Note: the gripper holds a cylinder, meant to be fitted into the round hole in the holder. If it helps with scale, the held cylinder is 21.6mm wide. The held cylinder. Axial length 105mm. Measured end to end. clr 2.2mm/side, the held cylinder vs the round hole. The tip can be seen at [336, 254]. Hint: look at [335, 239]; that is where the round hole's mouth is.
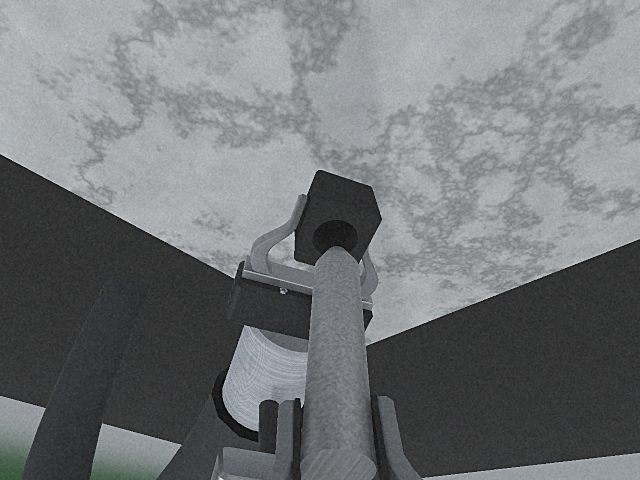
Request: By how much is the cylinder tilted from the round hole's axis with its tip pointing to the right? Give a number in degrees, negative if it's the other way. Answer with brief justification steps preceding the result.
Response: Tip at [336, 254]
50 mm back along its center line: [336, 326]
If it were straight, that would be at [344, 328]
The difference has a component of 7.4 px to the left
At about 2.49 px/mm, that's 7.4 / 2.49 = 3.0 mm
Its tail end leans asin(3.0 / 50) = 3° that way, so its tip points to the right
Answer: 3
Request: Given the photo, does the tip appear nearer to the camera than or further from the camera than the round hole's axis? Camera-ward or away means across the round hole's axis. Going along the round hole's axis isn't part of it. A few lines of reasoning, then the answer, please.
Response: Tip at [336, 254], round hole at [335, 239]
Gap along the axis ≈ 24.8 mm
Pushed straight in, it lands at [333, 228]
Its miss has a component of 10.9 px nearer to the camera
Scale that way ≈ 1.47 px/mm
Offset = 10.9 / 1.47 = 7.4 mm
Answer: Nearer
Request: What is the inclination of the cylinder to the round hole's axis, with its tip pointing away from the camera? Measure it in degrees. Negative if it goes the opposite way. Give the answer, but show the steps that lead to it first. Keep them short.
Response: If it were straight, the cylinder would be seen about 36° from end-on
It's seen about 35° from end-on
Its tail end leans 36 - 35 = 1° nearer to the camera, so its tip points further from the camera
Answer: 1
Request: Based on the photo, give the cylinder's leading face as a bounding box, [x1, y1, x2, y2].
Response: [326, 246, 346, 262]
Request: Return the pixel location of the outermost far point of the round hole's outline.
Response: [337, 257]
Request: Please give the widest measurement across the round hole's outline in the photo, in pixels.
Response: 45 px
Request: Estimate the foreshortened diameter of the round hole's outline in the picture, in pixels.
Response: 37 px
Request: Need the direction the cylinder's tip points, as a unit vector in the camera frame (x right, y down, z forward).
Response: [0.04, -0.53, 0.85]
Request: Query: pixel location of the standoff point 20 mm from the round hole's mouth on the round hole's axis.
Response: [337, 260]
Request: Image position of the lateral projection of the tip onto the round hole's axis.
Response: [338, 265]
